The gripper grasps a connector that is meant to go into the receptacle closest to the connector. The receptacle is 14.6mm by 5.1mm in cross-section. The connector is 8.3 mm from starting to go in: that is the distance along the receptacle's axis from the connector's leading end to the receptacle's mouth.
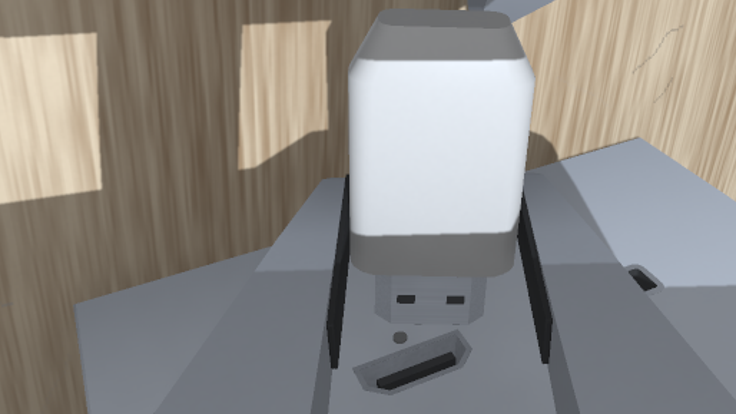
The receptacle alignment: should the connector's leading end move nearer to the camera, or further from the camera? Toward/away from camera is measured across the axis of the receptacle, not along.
Nearer
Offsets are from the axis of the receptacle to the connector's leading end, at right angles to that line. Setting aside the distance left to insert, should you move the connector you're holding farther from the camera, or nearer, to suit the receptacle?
Nearer
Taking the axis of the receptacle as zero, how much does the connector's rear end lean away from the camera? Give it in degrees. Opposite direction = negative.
+1.2
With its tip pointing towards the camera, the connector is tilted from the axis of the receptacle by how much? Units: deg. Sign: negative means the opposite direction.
+1.2
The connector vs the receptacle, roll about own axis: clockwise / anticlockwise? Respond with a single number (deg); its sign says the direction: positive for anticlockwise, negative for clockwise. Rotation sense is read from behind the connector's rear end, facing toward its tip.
-25.1
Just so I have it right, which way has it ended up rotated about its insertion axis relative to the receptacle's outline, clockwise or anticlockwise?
Clockwise
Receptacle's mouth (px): [416, 364]
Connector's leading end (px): [428, 313]
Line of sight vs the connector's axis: 48.5°
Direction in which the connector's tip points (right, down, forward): [-0.03, 0.88, 0.48]
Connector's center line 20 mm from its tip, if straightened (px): [426, 184]
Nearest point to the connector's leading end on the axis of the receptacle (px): [415, 317]
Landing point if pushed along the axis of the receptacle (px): [429, 360]
